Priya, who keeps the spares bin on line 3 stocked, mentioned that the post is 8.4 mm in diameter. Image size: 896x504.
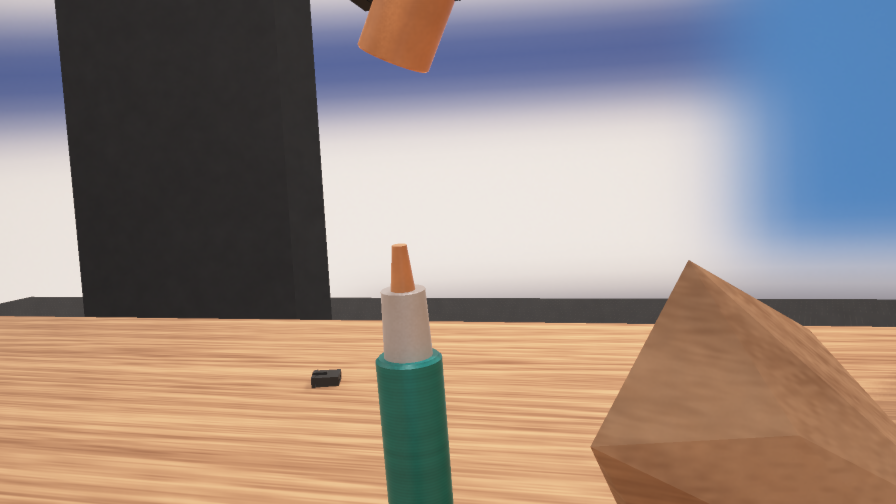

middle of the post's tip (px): (399, 245)
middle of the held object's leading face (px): (392, 59)
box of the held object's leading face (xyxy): [357, 44, 428, 73]
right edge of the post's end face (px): (406, 244)
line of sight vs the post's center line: 78 degrees
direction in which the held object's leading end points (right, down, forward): [-0.36, 0.89, 0.27]
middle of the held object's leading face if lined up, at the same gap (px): (383, 59)
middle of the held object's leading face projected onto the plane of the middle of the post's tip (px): (408, 245)
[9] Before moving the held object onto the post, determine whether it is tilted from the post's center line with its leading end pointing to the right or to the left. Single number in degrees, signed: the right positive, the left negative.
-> -25
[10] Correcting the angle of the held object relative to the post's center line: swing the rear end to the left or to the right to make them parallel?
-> left
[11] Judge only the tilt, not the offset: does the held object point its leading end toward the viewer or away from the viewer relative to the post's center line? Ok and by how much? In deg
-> away, 7 degrees
